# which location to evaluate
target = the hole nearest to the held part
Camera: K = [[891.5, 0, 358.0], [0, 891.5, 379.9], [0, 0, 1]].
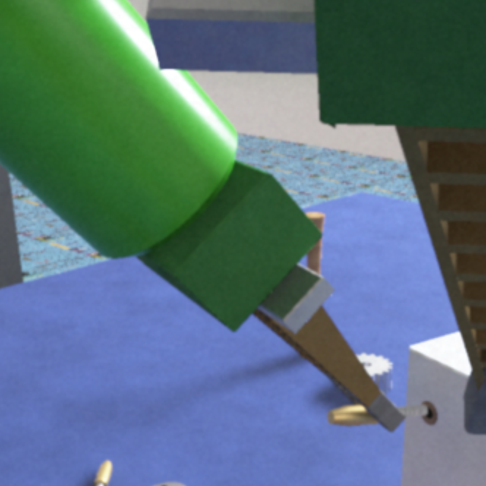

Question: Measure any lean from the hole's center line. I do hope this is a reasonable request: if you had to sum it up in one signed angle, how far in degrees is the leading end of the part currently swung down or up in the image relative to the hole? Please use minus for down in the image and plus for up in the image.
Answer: -12°

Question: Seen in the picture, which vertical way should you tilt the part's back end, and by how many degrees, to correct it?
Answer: Down, 12°

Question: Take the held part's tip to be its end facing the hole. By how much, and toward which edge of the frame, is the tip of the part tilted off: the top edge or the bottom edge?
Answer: 12° toward the bottom edge

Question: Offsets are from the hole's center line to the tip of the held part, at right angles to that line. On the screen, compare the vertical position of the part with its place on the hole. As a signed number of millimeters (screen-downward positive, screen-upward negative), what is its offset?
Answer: -1.5 mm

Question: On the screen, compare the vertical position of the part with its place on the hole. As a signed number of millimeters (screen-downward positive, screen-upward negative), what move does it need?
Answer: +1.5 mm
